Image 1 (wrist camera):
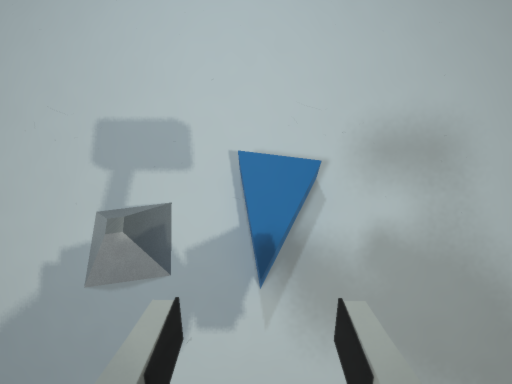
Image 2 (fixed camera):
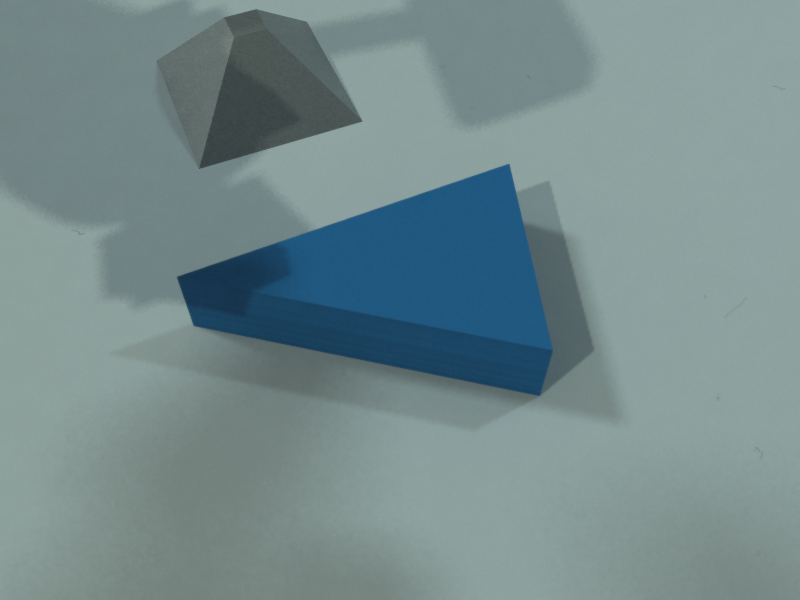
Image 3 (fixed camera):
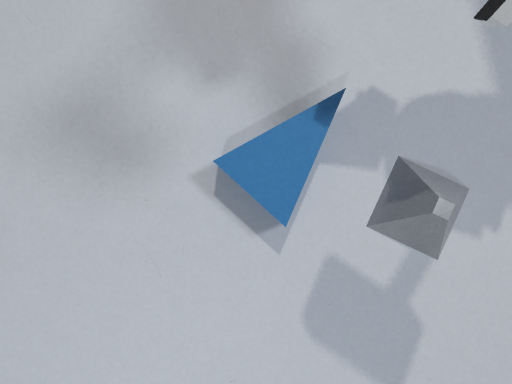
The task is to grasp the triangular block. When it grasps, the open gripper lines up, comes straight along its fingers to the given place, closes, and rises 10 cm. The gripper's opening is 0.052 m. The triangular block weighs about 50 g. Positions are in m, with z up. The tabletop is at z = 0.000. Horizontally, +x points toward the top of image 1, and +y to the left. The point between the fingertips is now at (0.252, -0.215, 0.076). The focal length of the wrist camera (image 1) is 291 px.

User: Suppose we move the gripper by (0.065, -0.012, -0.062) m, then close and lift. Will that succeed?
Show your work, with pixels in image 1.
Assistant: Open fingertips: (236, 222) and (318, 223)
Their height above the table: 0.013 m
Way in: clear.
The fingers overlap it by 0.024 m from their tips.
Width at the pads: 0.028 m
Once gripped, the pads press on it about 20° from head-on.
Weight: about 50 g
Center of mass: (273, 198)
The pads can hold that.
Answer: Yes

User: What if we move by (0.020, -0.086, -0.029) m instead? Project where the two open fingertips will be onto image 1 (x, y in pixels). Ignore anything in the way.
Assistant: (388, 279) and (503, 280)

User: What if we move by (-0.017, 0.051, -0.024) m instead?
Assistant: (57, 376) and (193, 377)

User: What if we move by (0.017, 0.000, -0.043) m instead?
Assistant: (205, 294) and (310, 295)

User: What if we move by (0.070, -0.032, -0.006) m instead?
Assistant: (270, 161) and (379, 161)

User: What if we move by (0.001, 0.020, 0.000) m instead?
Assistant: (122, 315) and (275, 316)

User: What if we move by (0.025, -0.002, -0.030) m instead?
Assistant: (207, 269) and (317, 270)
